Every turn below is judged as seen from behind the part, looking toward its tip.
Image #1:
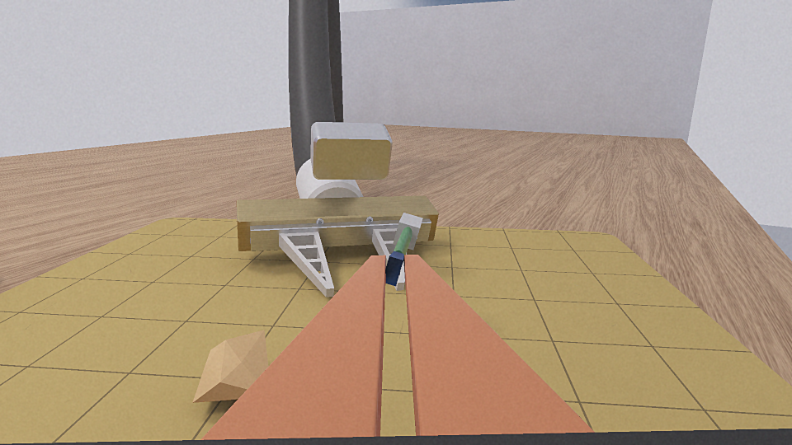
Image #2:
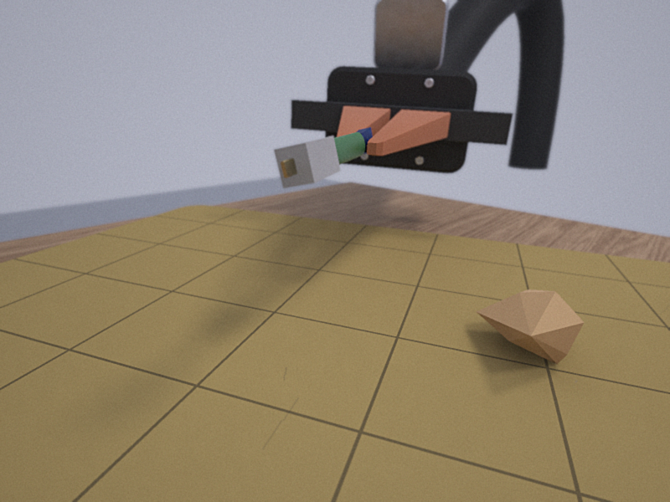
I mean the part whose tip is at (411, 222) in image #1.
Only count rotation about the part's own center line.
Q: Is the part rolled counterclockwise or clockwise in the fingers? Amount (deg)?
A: 15.9 deg clockwise
